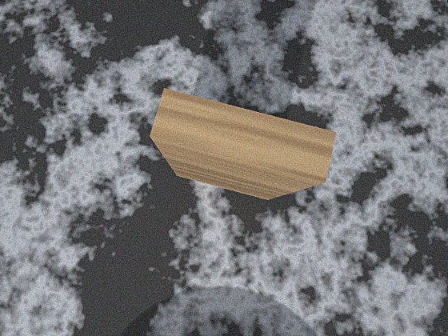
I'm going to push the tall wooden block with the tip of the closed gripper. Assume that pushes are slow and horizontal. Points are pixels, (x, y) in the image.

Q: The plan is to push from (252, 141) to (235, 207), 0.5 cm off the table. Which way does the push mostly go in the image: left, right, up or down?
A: down

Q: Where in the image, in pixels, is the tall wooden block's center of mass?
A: (231, 160)

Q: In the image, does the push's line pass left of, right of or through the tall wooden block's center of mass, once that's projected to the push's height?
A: Right of it

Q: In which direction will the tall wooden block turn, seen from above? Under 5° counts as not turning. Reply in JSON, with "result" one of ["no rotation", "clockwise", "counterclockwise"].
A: {"result": "clockwise"}
